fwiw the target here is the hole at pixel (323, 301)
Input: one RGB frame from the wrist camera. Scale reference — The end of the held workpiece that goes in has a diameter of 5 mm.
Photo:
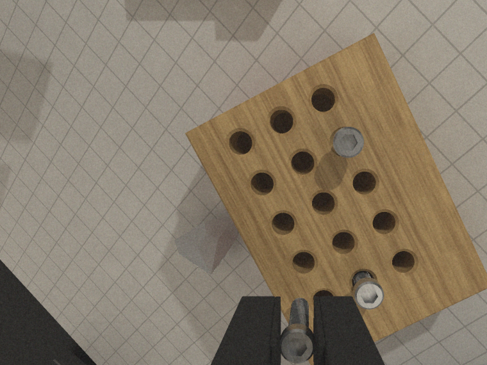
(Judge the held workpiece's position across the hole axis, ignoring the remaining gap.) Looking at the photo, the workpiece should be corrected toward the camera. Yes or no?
No

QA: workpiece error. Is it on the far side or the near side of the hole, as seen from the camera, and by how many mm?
Near side, 1 mm

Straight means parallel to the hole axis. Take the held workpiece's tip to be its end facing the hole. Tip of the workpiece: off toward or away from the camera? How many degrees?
Away, 4°

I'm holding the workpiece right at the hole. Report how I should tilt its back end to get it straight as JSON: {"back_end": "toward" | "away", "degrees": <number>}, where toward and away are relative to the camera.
{"back_end": "away", "degrees": 4}

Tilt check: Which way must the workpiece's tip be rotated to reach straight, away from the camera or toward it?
The tip must be rotated 4° toward the camera.

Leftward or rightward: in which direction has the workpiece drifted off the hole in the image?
Leftward

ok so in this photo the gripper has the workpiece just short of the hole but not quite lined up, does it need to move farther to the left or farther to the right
farther to the right

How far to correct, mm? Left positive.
-7 mm
